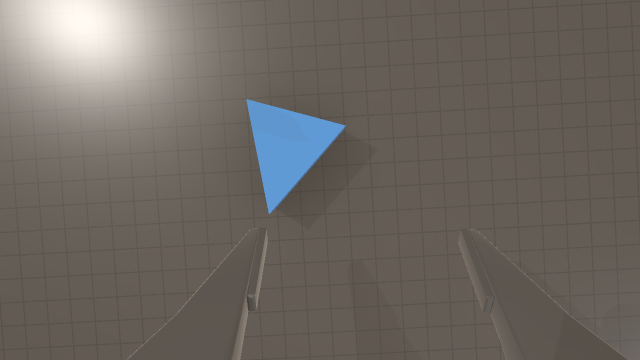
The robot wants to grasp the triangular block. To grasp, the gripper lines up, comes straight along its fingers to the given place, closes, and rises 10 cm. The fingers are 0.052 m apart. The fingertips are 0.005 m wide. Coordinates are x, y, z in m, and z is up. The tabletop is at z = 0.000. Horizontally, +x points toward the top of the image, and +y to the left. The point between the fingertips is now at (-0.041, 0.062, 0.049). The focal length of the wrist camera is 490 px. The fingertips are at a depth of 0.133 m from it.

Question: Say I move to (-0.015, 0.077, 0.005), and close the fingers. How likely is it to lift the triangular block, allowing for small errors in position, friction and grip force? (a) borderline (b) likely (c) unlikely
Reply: b

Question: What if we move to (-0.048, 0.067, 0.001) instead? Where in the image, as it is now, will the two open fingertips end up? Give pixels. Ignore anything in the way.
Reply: (269, 232) and (410, 233)

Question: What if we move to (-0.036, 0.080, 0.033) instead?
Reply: (216, 209) and (386, 209)
